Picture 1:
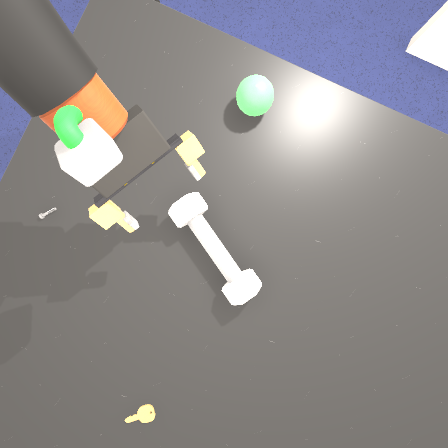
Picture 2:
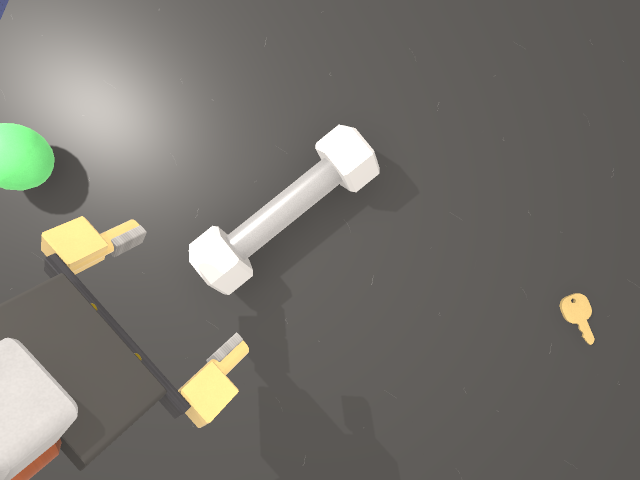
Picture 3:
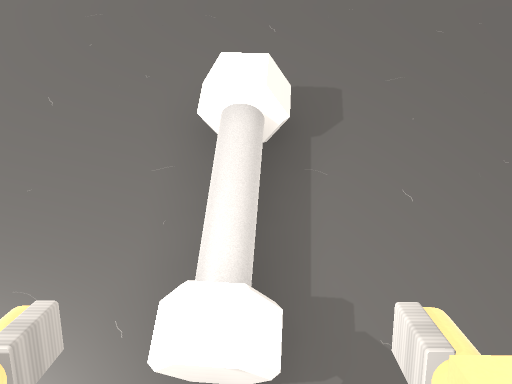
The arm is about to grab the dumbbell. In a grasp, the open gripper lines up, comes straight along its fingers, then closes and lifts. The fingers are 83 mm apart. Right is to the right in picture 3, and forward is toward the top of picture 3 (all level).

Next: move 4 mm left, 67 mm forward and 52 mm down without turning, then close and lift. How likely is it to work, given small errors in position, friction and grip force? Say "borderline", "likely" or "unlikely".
borderline
